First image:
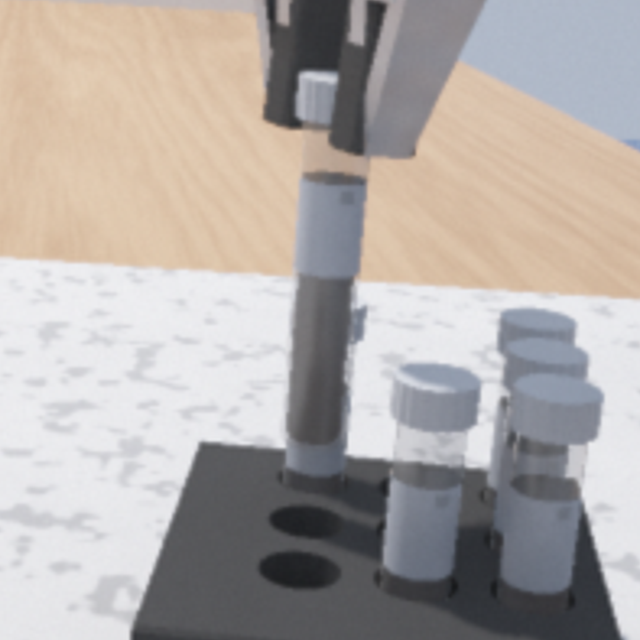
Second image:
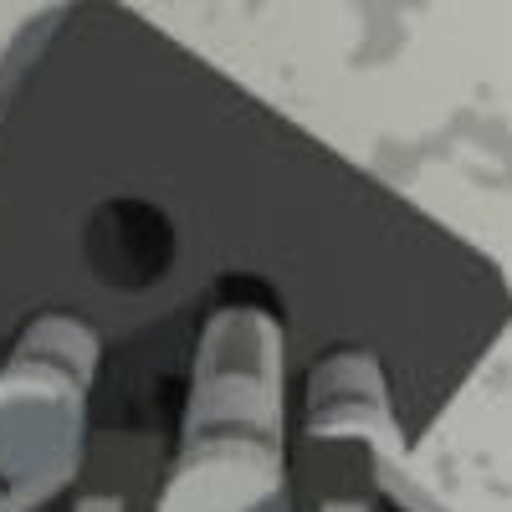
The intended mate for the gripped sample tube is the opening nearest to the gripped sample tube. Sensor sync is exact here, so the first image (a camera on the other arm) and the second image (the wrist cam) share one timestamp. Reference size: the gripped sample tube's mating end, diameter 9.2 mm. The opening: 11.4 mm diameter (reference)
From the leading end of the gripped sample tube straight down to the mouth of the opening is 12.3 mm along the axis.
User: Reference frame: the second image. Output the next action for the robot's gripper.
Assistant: It's lined up and straight, so guide it straight in.
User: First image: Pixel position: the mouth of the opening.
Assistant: [307, 521]
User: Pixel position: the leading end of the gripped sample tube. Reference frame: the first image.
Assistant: [311, 440]
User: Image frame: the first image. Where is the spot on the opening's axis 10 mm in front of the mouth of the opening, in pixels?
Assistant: [312, 457]
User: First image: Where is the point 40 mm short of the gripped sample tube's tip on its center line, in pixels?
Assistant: [334, 166]
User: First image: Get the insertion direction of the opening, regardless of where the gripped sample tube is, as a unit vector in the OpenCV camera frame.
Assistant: [-0.07, 0.96, 0.26]
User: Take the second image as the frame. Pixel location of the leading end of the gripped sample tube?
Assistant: [241, 345]
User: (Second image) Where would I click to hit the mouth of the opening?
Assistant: [239, 316]
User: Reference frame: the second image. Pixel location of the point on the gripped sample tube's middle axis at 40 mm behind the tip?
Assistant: [230, 471]
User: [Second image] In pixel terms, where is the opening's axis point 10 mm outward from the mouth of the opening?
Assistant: [236, 340]
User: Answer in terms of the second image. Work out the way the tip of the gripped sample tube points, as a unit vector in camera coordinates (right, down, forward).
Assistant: [0.02, -0.38, 0.93]
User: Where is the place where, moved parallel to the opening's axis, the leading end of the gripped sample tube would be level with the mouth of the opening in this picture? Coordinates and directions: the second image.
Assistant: [243, 316]
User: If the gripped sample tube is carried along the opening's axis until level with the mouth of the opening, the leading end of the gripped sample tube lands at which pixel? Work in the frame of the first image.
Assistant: [305, 519]
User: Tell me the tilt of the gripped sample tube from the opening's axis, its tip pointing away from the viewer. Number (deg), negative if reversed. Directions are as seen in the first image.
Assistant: -0.1
